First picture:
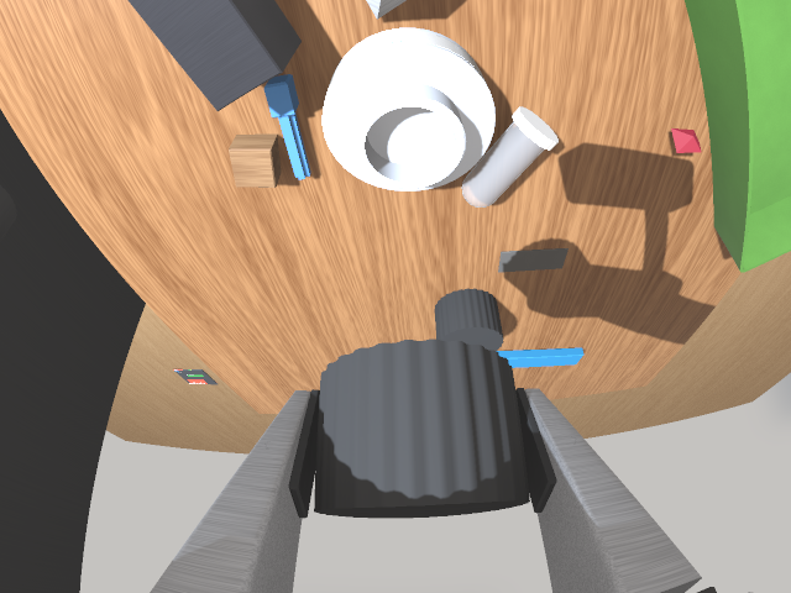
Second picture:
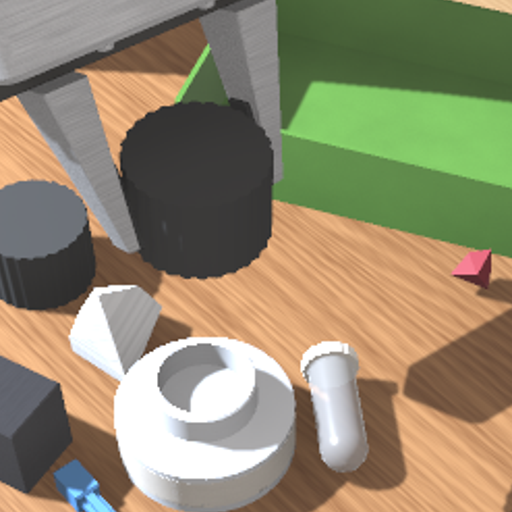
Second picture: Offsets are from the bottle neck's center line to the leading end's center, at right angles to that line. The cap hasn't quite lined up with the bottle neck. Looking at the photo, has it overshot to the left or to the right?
It has overshot to the right.
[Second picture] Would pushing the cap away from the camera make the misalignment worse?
No
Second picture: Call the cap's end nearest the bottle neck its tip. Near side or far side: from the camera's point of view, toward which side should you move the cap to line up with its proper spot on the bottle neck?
Far side
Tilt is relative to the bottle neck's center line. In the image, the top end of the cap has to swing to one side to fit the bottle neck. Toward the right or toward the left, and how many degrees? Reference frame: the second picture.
Toward the left, 2°
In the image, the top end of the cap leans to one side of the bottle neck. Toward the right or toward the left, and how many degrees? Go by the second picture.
Toward the right, 2°
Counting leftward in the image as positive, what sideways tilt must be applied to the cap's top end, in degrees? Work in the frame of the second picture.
2°
